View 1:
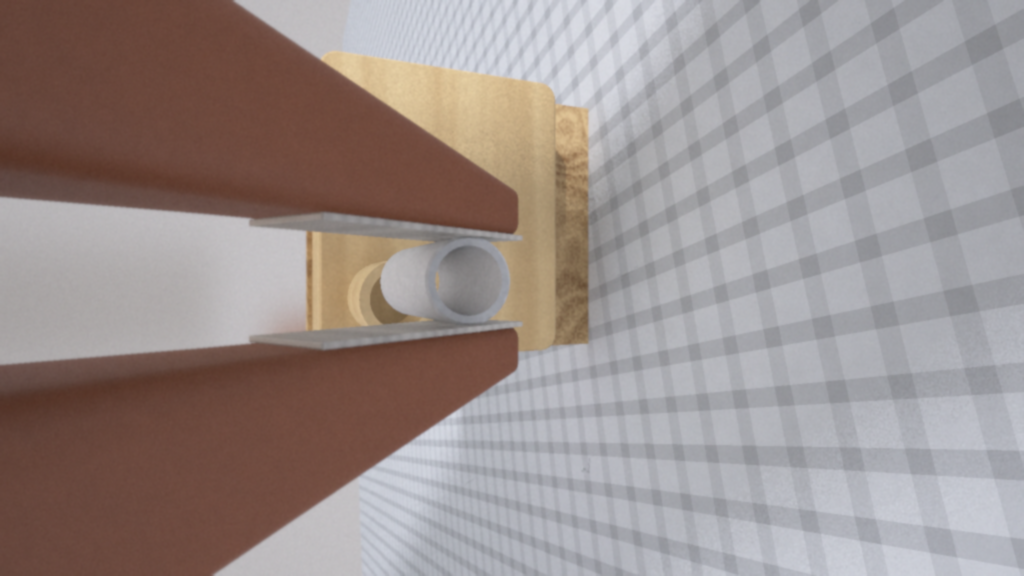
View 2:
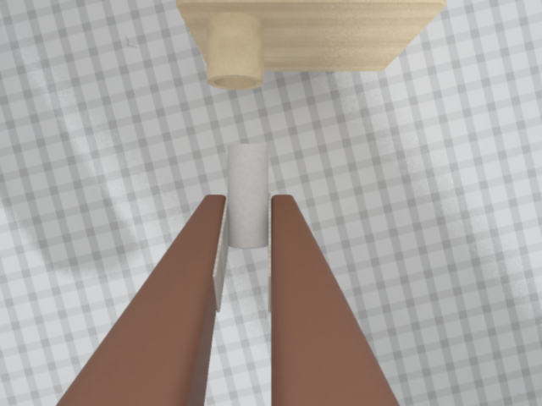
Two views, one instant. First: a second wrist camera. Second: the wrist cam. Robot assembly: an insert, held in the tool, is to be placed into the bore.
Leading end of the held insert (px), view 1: (414, 281)
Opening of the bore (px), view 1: (399, 299)
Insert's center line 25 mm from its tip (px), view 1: (468, 280)
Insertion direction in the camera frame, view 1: [-0.40, 0.00, 0.92]
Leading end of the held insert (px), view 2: (247, 146)
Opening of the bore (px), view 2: (235, 83)
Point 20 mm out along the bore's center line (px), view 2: (235, 162)
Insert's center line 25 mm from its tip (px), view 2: (248, 244)
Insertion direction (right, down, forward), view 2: [0.00, -1.00, -0.04]
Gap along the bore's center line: 16.1 mm
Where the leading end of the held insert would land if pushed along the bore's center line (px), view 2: (247, 81)
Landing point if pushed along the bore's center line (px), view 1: (392, 281)
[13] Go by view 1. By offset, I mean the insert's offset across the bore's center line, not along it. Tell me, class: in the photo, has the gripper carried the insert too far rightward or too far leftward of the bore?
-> It has carried it too far leftward.
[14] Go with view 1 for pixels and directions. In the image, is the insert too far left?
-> Yes
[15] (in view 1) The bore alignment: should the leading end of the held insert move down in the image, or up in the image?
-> Down
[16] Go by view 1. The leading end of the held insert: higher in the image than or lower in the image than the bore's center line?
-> Higher
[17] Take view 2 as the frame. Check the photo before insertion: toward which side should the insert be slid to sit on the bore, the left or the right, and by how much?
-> The left, 3.1 mm
